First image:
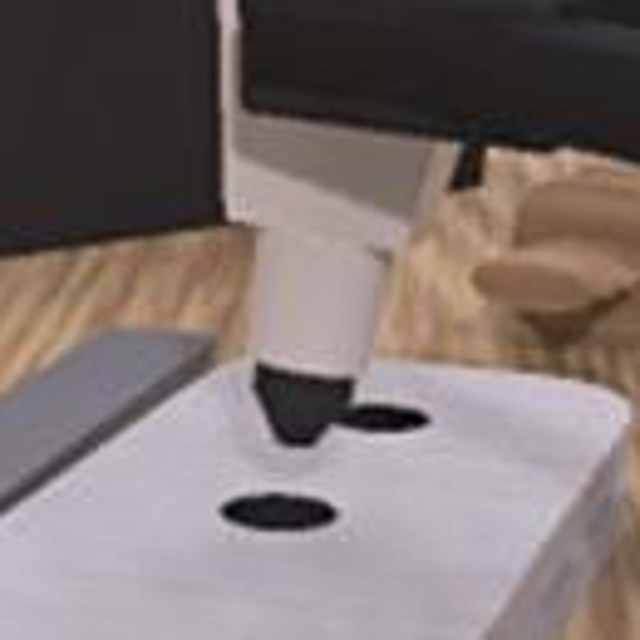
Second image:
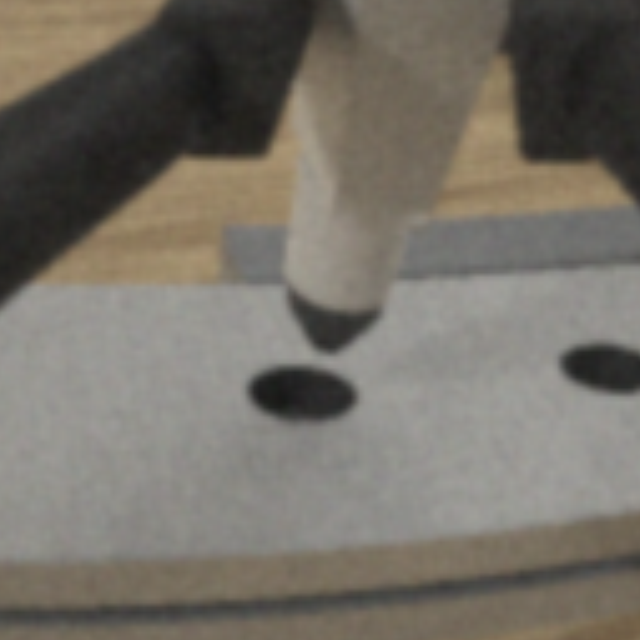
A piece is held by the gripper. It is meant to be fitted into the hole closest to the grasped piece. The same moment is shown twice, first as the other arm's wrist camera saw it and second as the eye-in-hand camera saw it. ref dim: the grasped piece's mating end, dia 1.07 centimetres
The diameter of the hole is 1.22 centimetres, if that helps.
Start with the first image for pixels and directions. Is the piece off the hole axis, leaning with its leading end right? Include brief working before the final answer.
Leading end at (294, 442)
30 mm back along its center line: (339, 160)
If it were straight, that would be at (304, 158)
The difference has a component of 34.2 px right
At about 9.95 px/mm, that's 34.2 / 9.95 = 3.4 mm
Its top leans asin(3.4 / 30) = 7° that way, so its leading end points left
So: no
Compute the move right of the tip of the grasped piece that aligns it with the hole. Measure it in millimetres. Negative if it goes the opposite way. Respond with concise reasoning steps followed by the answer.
Leading end at (294, 442), hole at (278, 512)
Gap along the axis ≈ 7.2 mm
Pushed straight in, it lands at (292, 506)
Its miss has a component of 13.4 px right
Scale that way ≈ 9.39 px/mm
Offset = 13.4 / 9.39 = 1.4 mm
So: -1.4
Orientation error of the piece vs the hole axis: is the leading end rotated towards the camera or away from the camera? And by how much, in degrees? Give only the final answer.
towards, 1°
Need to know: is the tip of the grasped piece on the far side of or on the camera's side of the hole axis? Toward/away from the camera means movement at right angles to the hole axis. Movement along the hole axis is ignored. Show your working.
The first image: leading end at (294, 442), hole at (278, 512)
The second image: leading end at (327, 343), hole at (302, 393)
Let g be the gap along the axis, d the offset away from the first image's camera, and s the offset to the right in the first image
s ≈ 1.4 mm
In the first image it looks 7.4 mm out along the axis: 0.95 g + 0.33 d = 7.4
In the second image it looks 2.4 mm across the axis (right is positive): 0.84 d + 0.54 s = 2.4
Solving: g = 7.1 mm, d = 2.0 mm
So: far side
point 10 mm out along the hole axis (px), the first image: (281, 422)
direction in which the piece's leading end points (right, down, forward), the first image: [-0.11, 0.93, 0.35]
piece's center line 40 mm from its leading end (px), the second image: (387, 21)
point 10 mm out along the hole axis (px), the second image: (307, 319)
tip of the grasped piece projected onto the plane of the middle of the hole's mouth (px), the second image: (323, 395)
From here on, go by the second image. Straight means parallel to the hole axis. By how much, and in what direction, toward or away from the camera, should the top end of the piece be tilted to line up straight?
5° away from the camera
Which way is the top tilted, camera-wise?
Toward the camera.
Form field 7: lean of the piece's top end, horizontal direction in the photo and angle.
Right, 4°
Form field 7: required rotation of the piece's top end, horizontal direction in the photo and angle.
Left, 4°
